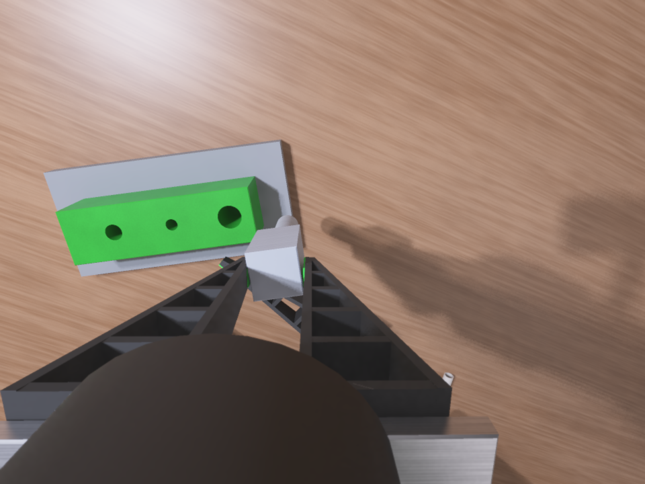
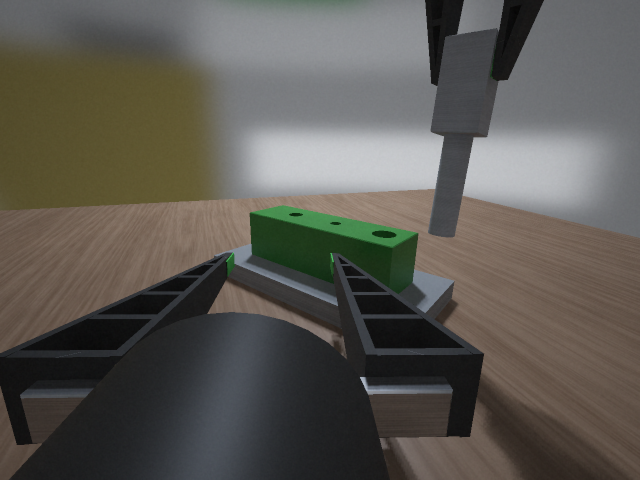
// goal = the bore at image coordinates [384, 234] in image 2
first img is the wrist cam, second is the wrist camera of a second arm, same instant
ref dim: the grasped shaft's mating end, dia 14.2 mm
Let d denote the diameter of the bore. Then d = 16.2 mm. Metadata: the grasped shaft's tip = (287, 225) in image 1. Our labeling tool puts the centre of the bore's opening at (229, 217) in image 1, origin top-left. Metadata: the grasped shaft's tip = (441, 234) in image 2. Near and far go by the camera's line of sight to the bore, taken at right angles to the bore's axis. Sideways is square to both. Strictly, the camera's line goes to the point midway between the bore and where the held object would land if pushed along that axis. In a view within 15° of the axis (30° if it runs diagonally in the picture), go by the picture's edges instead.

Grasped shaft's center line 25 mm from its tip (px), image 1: (285, 234)
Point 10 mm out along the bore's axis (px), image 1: (226, 221)
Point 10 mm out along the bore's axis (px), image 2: (385, 219)
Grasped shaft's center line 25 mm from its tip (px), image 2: (449, 189)
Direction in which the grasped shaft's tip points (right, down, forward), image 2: [-0.08, 0.96, 0.25]
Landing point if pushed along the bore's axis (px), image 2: (438, 251)
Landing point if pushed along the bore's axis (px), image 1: (288, 221)
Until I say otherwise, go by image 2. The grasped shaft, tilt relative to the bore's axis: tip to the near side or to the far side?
Near side
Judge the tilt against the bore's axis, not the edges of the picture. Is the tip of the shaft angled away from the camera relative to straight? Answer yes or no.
no
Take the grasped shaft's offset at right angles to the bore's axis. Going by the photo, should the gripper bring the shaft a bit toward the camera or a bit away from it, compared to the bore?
A bit away from the camera, 21.9 mm.
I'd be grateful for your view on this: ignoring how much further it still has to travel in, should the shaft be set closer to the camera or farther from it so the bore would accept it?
farther
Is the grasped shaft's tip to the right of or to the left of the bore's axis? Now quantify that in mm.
33.0 mm right
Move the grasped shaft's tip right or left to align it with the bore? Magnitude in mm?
33.0 mm left
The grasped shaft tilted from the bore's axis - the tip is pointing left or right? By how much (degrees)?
2° left
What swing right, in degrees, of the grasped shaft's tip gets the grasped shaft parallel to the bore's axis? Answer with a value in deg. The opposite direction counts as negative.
2
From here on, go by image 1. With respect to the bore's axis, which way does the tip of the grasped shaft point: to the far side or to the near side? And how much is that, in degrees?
5° to the far side
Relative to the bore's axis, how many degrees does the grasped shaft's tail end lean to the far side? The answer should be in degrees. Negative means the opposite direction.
-5
